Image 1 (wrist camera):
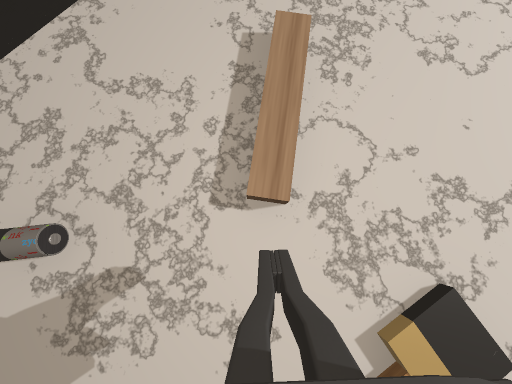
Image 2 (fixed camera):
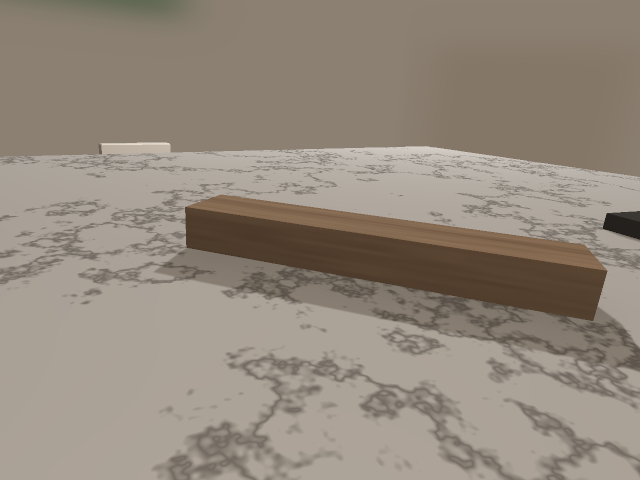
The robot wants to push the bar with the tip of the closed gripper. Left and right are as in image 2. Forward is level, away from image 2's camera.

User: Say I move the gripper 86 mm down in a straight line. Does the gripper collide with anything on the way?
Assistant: Yes.
